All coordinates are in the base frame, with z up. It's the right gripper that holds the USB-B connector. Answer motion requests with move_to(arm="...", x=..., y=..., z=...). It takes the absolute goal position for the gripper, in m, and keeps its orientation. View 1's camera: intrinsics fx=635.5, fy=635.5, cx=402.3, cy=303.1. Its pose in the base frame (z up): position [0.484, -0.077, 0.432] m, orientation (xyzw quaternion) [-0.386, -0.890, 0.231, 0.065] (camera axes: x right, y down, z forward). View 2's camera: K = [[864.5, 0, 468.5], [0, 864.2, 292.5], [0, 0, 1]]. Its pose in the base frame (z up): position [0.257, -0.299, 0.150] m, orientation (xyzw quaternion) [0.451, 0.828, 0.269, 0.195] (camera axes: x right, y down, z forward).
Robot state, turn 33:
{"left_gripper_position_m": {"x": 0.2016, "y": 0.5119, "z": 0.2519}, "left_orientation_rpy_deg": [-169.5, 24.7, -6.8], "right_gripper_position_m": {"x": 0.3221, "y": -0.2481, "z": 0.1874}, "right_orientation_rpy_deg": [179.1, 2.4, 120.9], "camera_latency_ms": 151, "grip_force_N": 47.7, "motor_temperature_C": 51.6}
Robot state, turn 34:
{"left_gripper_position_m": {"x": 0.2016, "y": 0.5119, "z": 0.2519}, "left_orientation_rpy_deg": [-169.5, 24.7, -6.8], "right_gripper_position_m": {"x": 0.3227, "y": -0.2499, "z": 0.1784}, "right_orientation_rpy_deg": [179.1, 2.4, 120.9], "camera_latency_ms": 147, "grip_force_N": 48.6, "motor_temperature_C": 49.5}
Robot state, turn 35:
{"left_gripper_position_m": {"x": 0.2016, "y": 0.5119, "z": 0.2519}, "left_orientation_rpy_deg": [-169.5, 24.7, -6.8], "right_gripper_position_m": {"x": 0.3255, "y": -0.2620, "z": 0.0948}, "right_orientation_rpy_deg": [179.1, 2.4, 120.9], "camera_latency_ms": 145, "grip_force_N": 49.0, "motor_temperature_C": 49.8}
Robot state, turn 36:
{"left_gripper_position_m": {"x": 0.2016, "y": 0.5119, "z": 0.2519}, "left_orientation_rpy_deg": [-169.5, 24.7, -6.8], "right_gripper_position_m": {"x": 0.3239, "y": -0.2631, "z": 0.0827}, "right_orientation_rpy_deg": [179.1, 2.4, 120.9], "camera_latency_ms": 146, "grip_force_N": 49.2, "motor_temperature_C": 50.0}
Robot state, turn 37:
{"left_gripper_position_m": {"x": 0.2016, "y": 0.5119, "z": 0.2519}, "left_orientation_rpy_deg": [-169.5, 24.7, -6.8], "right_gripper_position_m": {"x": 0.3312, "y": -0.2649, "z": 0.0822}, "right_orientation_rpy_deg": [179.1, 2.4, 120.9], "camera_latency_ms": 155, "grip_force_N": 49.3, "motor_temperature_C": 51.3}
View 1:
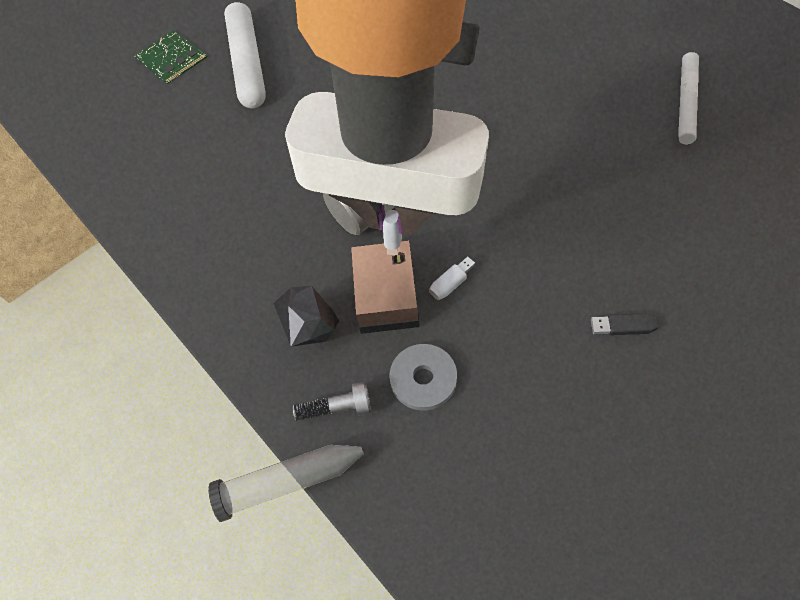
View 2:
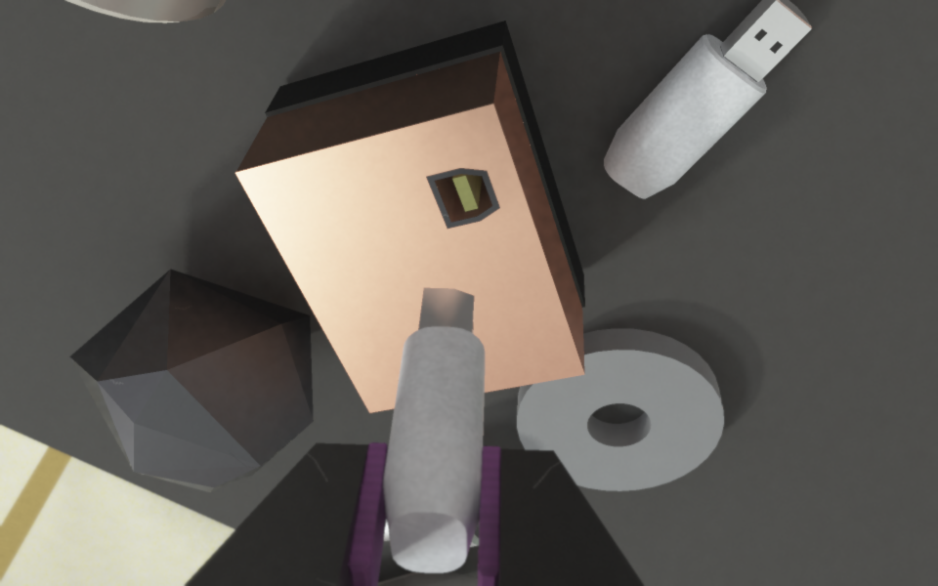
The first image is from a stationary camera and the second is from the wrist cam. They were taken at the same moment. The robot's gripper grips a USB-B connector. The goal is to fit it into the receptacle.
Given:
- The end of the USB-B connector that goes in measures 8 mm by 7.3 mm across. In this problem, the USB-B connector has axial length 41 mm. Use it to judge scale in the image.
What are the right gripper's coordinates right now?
{"x": 0.3312, "y": -0.2649, "z": 0.0822}
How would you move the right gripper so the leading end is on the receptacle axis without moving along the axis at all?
move_to(arm="right", x=0.3251, y=-0.2679, z=0.0822)
